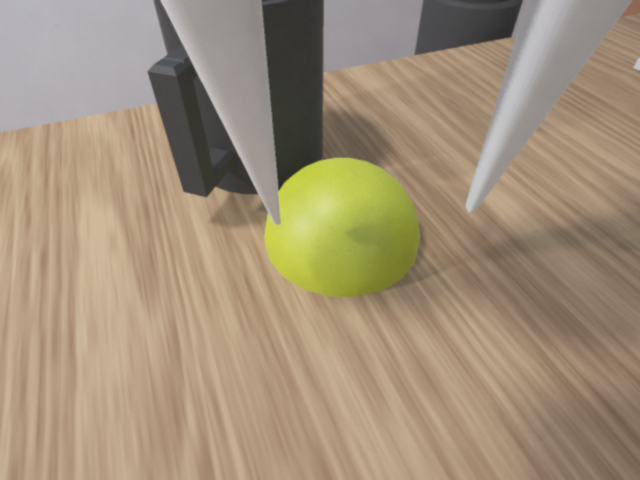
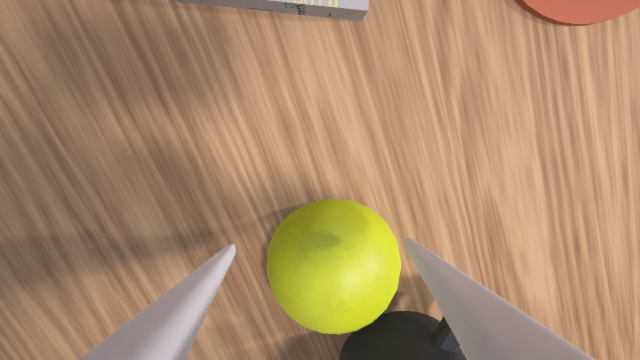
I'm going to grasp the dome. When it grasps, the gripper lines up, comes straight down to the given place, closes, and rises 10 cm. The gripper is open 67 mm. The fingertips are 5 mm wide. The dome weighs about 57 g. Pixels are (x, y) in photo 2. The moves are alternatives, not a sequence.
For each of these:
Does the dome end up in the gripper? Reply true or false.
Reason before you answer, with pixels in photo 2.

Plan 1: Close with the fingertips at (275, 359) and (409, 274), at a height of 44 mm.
Way in: clear.
Between the pads: nothing. They close 8 mm short of it.
Answer: false

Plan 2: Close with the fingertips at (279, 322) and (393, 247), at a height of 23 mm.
Way in: clear.
The fingers overlap it by 13 mm from their tips.
They meet a corner or a slope.
That's too steep for friction to hold.
Answer: false
